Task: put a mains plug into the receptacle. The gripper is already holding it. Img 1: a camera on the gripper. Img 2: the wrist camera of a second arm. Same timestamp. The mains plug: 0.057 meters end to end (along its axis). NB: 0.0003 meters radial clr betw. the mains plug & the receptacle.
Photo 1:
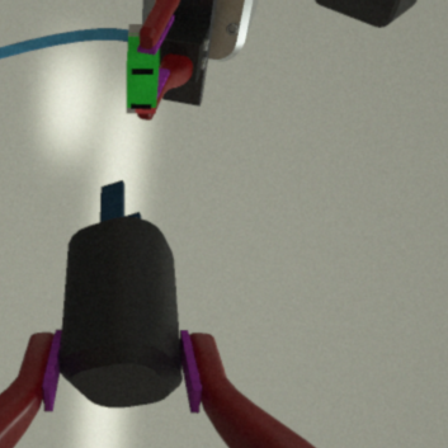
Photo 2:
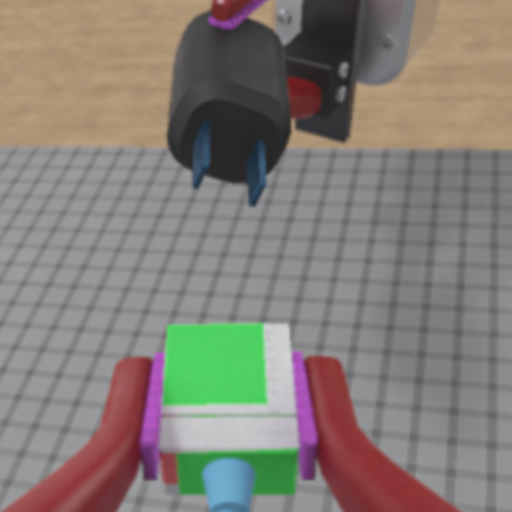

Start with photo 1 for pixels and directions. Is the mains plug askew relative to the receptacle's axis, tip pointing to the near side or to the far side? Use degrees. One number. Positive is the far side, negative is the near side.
0

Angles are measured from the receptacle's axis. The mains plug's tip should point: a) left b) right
b

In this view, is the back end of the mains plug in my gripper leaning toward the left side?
No

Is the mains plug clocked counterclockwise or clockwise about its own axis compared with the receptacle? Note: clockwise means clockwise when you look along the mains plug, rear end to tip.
counterclockwise

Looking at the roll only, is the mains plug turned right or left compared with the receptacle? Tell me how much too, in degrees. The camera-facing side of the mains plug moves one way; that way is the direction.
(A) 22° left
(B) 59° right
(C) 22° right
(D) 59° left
A

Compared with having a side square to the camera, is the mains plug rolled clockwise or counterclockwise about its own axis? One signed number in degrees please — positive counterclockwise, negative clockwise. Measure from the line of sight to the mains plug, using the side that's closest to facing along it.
22

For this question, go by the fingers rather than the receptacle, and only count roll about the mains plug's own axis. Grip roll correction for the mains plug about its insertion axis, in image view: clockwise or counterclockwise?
clockwise

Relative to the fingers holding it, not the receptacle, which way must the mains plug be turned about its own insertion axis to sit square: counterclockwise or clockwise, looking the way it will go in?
Clockwise

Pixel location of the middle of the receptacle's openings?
(141, 89)

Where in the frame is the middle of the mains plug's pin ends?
(121, 200)

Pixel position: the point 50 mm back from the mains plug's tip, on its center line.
(121, 360)

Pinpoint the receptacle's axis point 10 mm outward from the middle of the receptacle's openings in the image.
(141, 108)

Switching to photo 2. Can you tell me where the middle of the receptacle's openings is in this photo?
(228, 348)

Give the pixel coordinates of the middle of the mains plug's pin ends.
(229, 187)

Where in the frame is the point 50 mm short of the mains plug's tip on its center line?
(228, 68)

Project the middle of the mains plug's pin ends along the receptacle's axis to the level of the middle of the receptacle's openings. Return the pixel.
(230, 368)

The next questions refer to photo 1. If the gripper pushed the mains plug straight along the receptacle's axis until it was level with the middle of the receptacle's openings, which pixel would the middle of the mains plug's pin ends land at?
(128, 88)

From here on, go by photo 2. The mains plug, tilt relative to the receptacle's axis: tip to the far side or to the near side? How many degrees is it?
far side, 2°

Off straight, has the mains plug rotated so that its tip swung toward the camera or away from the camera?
Away from the camera
